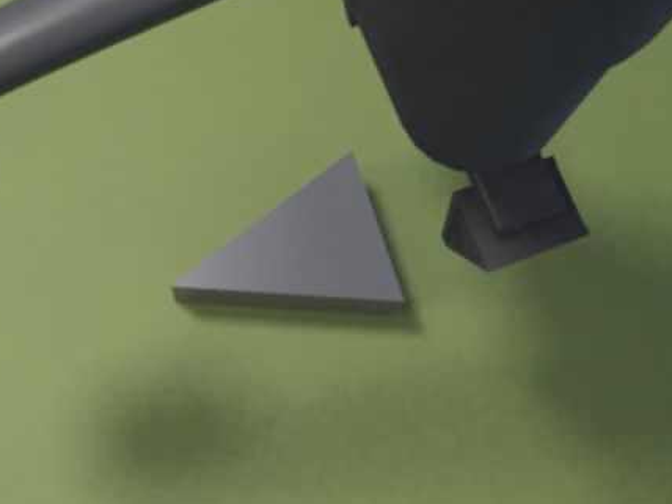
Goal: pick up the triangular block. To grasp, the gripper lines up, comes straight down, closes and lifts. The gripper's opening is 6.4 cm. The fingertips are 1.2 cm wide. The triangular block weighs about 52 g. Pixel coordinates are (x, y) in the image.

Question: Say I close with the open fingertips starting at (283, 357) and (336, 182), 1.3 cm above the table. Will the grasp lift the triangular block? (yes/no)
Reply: no
